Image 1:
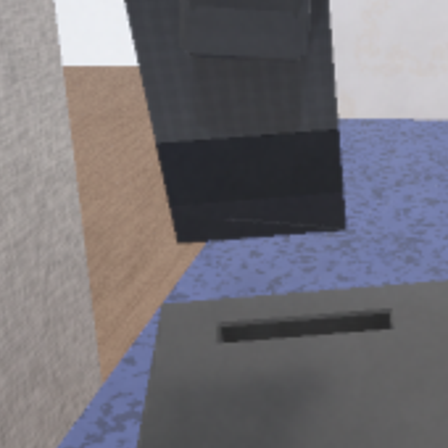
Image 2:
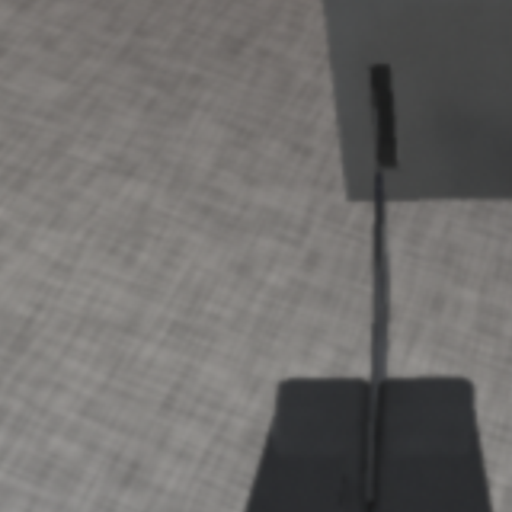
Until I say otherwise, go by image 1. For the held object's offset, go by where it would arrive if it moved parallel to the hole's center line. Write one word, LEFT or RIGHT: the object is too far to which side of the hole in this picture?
LEFT
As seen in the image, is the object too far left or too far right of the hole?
Too far left
